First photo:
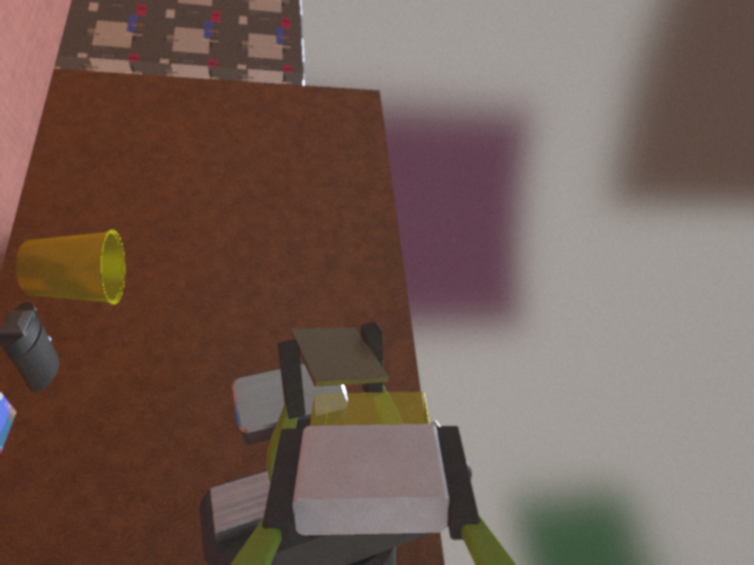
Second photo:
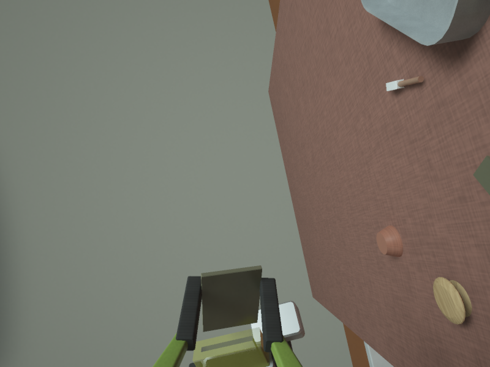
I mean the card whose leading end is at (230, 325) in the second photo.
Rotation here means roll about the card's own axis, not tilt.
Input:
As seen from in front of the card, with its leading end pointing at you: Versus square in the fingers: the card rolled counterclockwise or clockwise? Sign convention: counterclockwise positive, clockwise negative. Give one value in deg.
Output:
-12
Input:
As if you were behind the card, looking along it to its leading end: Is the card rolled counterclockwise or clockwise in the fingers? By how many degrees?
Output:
Counterclockwise, 12°
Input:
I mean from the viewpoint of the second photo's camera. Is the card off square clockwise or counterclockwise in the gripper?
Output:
Counterclockwise
